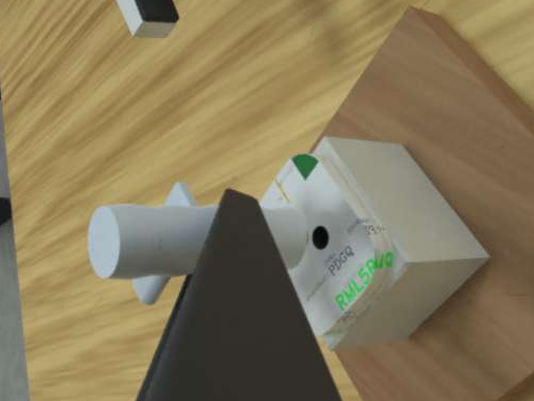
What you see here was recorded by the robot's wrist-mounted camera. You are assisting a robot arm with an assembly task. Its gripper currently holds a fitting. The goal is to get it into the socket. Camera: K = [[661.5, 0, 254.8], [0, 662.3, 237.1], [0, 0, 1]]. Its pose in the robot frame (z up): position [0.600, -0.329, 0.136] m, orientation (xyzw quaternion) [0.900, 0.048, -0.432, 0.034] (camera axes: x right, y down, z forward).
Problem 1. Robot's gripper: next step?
It's lined up and straight, so push it straight in.
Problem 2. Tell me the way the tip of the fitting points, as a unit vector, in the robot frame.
[0.00, 0.00, -1.00]
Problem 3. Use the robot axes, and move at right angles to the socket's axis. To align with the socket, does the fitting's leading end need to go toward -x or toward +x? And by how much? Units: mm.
0.3 mm -x
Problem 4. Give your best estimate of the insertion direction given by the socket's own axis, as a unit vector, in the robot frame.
[0.00, 0.00, -1.00]
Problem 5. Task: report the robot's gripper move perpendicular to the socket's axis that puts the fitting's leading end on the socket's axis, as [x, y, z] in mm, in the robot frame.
[-0.3, -0.1, 0.0]
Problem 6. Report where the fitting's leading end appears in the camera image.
(301, 237)
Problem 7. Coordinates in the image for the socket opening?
(320, 237)
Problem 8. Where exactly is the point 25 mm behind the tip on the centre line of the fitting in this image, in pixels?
(218, 239)
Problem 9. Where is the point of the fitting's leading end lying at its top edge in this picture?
(301, 227)
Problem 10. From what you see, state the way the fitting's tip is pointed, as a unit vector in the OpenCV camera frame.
[0.78, -0.02, 0.62]
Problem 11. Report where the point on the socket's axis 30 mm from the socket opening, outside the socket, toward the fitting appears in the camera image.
(224, 240)
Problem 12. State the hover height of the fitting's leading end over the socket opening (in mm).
6.7
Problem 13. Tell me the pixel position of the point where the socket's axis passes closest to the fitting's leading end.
(300, 238)
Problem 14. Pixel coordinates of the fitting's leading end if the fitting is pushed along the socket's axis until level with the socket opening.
(321, 237)
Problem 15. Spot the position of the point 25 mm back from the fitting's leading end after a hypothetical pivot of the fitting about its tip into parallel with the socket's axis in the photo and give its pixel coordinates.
(218, 240)
